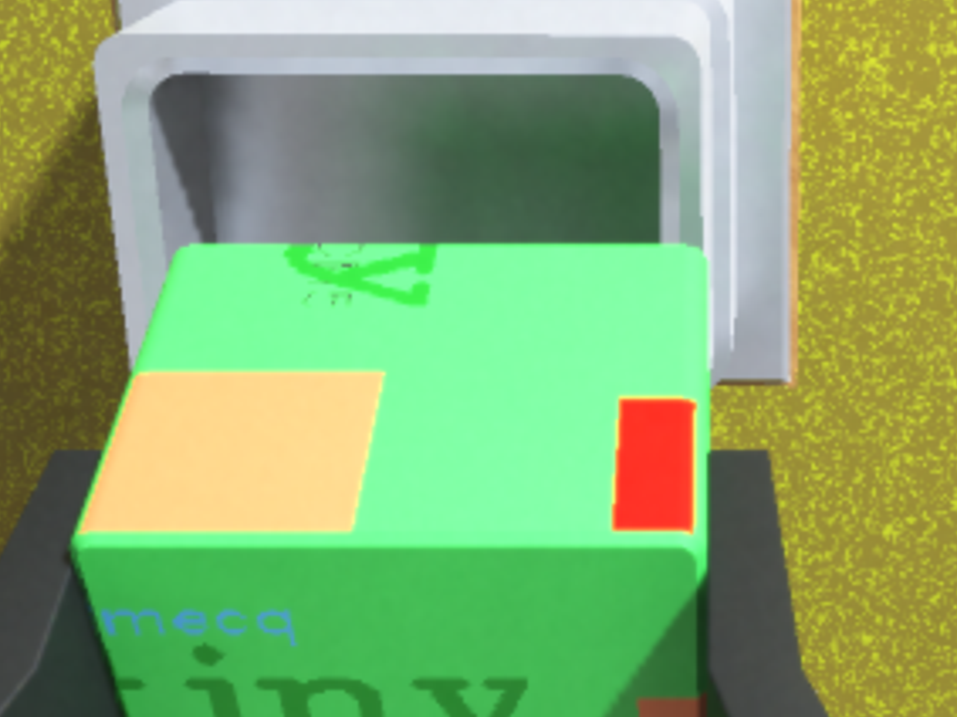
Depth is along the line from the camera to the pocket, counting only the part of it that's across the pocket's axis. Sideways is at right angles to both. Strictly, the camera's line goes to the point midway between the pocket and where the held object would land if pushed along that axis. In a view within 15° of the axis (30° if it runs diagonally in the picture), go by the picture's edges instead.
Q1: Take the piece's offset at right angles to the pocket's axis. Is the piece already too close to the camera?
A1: No

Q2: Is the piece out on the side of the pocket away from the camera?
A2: Yes

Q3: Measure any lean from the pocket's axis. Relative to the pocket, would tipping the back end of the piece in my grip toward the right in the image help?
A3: No

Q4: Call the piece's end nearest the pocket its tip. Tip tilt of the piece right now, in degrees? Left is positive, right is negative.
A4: +12°

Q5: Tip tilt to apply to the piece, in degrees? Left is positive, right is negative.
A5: -12°

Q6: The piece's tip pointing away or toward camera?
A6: toward

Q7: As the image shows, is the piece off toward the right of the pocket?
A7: Yes
